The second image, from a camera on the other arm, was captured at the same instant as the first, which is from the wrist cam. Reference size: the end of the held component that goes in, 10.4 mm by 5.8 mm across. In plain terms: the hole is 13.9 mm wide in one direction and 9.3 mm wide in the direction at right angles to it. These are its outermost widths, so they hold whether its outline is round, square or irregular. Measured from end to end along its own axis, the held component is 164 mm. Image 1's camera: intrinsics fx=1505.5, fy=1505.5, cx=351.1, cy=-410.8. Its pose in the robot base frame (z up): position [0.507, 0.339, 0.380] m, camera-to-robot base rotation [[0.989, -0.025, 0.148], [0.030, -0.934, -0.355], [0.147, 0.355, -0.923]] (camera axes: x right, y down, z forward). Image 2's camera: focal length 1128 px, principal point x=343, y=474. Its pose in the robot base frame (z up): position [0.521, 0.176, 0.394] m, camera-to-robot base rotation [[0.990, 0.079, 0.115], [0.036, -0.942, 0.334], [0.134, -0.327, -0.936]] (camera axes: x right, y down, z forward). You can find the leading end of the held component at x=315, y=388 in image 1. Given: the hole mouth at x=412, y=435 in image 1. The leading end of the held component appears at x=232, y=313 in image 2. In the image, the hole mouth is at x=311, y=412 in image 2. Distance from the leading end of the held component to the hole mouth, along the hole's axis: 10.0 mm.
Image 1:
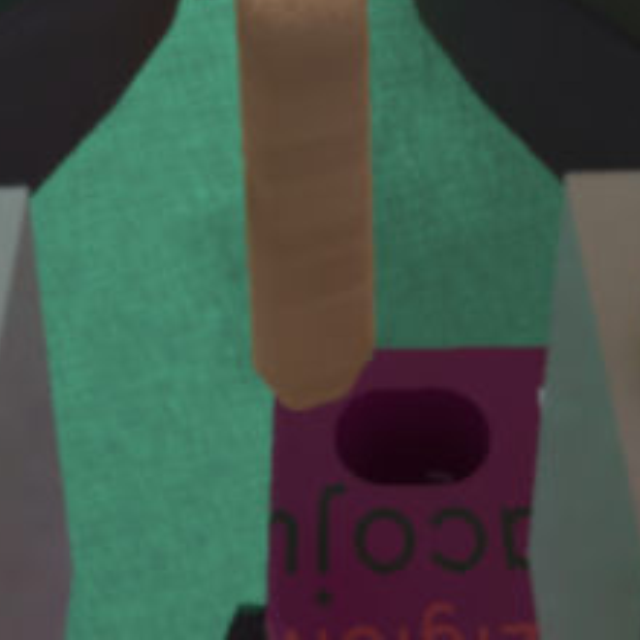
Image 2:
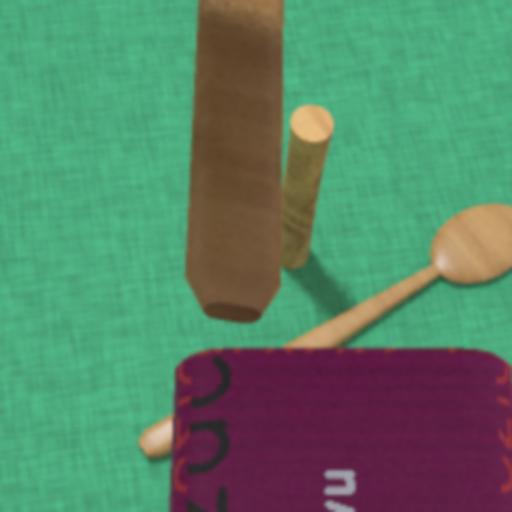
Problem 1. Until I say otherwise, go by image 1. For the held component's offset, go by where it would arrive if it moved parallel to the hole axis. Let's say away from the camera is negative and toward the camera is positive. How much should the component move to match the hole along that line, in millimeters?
-3 mm
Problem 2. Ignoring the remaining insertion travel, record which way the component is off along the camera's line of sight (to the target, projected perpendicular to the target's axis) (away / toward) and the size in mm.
Toward, 3 mm
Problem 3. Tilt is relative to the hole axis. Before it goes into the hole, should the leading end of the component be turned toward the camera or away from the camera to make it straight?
away
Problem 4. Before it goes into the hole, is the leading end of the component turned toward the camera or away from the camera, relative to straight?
toward
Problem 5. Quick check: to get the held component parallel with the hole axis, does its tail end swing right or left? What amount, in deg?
1° right
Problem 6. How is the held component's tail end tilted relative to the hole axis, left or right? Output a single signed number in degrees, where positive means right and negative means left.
-1
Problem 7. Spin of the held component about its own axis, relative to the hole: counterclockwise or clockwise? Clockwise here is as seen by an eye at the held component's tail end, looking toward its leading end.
Counterclockwise
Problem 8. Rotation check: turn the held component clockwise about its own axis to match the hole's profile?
Yes
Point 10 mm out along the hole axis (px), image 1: x=413, y=356
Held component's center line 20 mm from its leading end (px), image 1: x=308, y=188
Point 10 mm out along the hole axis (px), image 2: x=312, y=324
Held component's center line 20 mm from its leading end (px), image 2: x=236, y=159
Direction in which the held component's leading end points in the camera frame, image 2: [0.01, 0.92, -0.39]
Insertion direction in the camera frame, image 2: [0.00, 0.96, -0.27]
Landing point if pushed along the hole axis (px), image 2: x=229, y=403
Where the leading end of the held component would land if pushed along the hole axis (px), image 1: x=317, y=467
